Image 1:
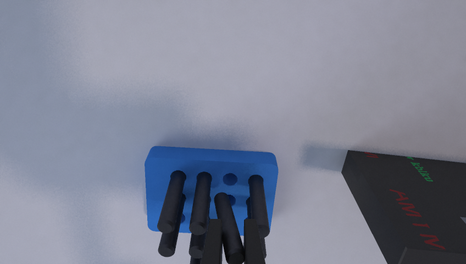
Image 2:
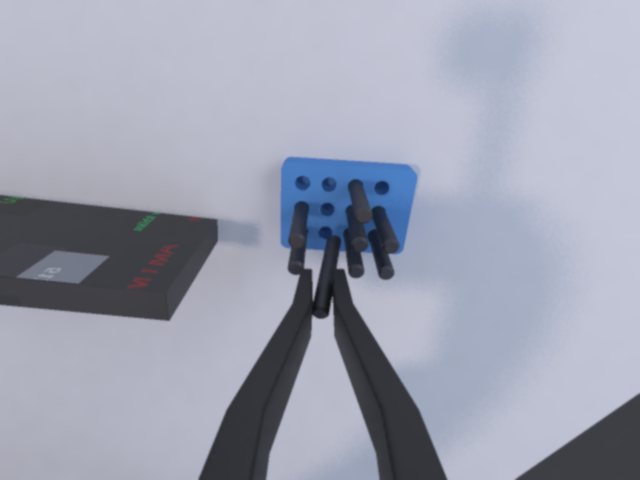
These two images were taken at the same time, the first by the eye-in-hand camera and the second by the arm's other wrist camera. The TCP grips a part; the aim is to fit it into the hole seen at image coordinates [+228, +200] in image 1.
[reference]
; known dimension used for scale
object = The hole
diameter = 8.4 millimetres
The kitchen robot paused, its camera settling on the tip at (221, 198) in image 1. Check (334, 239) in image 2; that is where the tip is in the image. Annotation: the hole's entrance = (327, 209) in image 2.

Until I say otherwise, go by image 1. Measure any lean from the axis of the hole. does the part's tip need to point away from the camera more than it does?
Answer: no
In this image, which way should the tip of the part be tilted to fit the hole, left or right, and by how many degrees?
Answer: Right, 8 degrees
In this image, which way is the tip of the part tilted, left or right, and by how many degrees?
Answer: Left, 8 degrees
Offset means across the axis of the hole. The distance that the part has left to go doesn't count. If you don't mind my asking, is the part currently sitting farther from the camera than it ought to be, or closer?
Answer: closer
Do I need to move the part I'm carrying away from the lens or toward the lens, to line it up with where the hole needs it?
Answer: I need to move it away from the lens.
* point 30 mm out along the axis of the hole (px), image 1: (228, 236)
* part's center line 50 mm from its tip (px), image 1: (234, 252)
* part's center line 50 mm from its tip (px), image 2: (321, 307)
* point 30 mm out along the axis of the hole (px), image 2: (327, 232)
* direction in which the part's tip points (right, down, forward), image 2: [0.14, -0.60, 0.79]
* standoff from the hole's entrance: 14.0 mm
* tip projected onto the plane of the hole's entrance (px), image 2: (333, 228)
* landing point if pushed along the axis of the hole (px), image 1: (221, 183)
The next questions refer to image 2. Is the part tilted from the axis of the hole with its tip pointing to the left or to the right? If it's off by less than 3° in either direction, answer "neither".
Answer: right
